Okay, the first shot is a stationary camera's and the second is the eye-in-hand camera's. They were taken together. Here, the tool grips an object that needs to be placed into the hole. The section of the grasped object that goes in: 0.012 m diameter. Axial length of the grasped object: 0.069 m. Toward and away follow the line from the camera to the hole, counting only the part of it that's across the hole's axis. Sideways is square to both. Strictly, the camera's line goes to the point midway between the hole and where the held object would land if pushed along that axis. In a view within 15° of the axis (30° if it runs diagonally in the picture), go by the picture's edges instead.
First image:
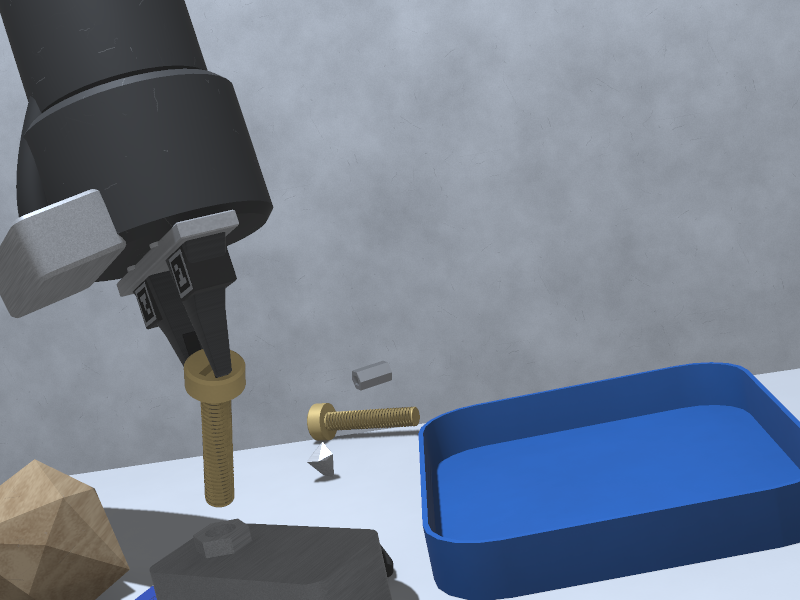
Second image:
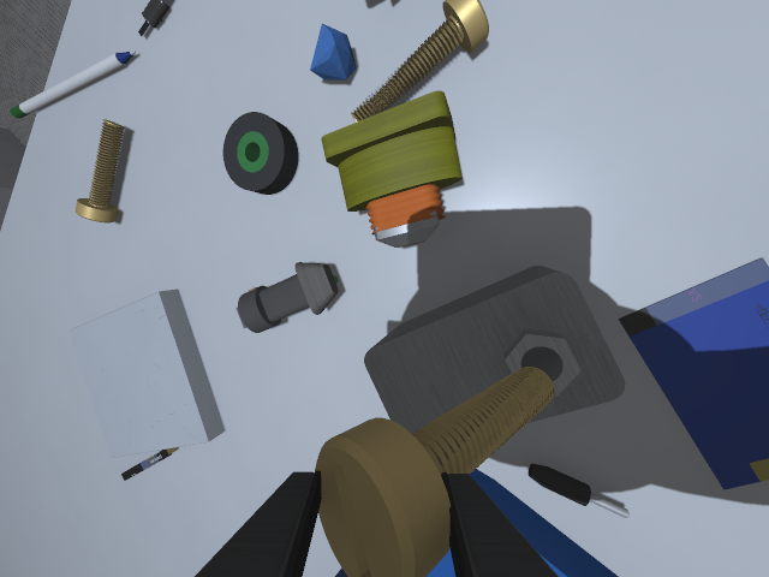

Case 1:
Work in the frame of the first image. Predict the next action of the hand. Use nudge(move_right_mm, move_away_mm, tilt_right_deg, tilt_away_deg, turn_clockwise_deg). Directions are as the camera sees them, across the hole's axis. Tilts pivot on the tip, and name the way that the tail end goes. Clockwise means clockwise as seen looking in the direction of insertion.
nudge(-2.8, 3.2, -8, 26, 0)
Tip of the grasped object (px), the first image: (219,497)
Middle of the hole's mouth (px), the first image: (220,530)
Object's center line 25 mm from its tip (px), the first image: (217,451)
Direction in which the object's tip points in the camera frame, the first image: [-0.05, 0.81, 0.58]
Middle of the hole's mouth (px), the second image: (541,365)
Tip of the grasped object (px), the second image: (533,385)
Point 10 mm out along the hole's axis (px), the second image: (546,376)
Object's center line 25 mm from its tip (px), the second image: (493,415)
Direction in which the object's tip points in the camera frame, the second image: [0.72, -0.07, 0.69]
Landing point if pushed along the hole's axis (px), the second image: (528,368)
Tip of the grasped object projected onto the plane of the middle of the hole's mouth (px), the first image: (227,531)
